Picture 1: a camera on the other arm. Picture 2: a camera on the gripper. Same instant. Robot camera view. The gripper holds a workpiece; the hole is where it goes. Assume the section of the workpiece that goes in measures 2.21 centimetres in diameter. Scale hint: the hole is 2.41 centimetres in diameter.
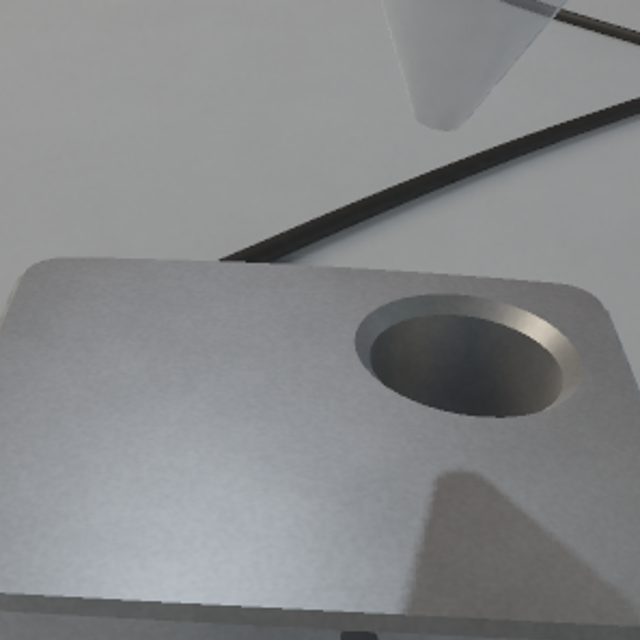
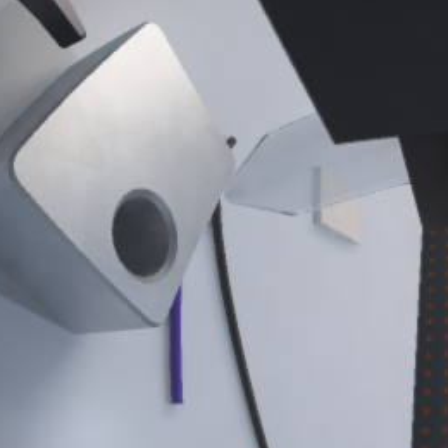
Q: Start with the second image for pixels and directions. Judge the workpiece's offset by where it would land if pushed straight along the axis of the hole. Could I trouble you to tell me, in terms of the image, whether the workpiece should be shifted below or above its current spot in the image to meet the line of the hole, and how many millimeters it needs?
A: Below, 5 mm

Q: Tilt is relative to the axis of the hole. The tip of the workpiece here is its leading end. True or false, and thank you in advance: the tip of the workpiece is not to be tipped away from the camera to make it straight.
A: True

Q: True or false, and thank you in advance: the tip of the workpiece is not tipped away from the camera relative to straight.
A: False

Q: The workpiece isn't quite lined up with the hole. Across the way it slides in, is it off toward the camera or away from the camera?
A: away

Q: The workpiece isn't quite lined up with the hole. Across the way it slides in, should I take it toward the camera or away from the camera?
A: toward

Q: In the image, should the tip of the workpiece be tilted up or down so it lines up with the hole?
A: up

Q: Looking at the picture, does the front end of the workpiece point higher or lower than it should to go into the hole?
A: lower

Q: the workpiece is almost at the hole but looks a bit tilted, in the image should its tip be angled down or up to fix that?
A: its tip should be angled up.
